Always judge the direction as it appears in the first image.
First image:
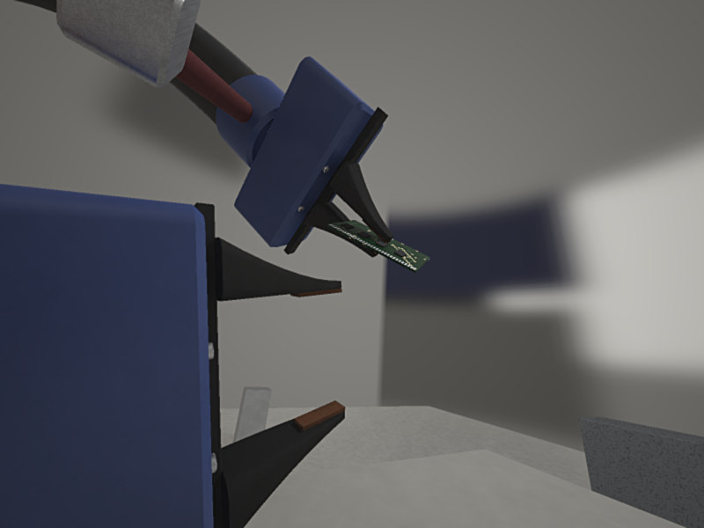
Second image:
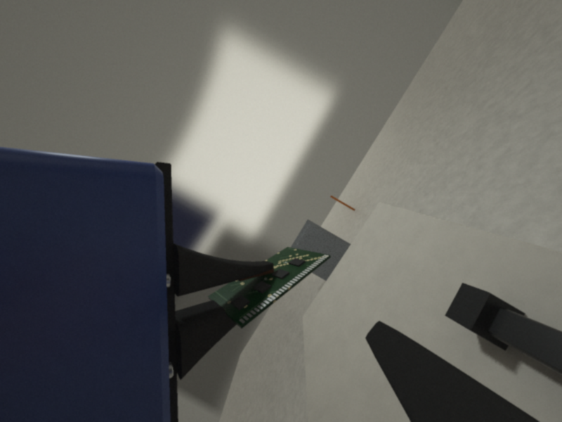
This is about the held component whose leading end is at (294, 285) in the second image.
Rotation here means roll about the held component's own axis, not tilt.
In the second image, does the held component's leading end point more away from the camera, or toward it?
toward

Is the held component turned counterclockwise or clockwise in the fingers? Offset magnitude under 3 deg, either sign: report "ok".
counterclockwise
